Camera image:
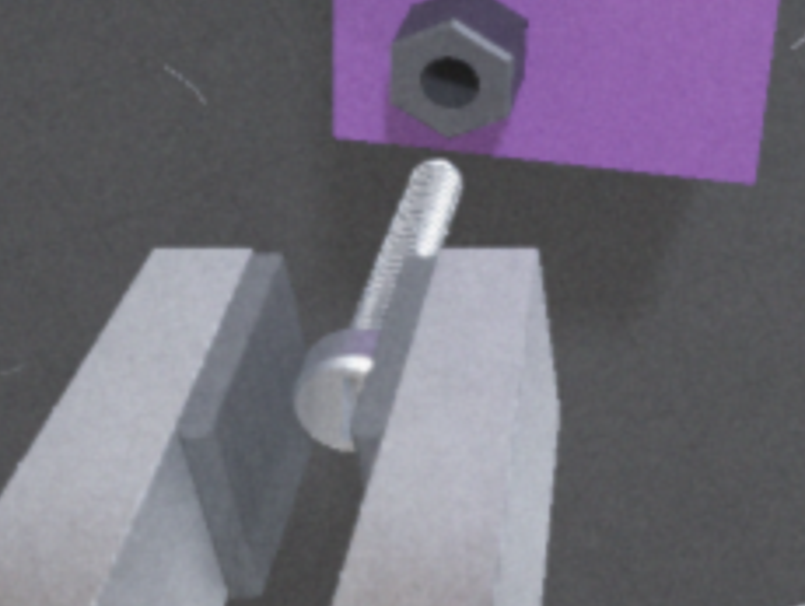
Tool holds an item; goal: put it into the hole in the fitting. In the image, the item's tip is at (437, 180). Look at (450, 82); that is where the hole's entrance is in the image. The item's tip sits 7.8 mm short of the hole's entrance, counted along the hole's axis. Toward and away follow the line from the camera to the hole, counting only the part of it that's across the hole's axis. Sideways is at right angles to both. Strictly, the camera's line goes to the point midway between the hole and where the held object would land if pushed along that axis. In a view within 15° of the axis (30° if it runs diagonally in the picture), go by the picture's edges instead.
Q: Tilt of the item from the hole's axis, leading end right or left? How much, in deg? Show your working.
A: Leading end at (437, 180)
20 mm back along its center line: (375, 344)
If it were straight, that would be at (370, 342)
The difference has a component of 5.1 px right
At about 15.24 px/mm, that's 5.1 / 15.24 = 0.3 mm
Its back end leans asin(0.3 / 20) = 1° that way, so its leading end points left
Answer: 1° left
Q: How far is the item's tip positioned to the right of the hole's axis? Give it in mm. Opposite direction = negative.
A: 2.1
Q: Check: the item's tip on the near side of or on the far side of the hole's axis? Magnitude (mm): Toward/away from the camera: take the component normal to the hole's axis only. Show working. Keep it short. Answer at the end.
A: Leading end at (437, 180), hole at (450, 82)
Gap along the axis ≈ 7.8 mm
Pushed straight in, it lands at (458, 129)
Its miss has a component of 40.3 px to the far side
Scale that way ≈ 10.51 px/mm
Offset = 40.3 / 10.51 = 3.8 mm
Answer: 3.8 mm to the far side
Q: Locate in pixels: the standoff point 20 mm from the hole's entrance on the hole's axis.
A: (388, 222)
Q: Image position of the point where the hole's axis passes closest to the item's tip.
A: (427, 132)
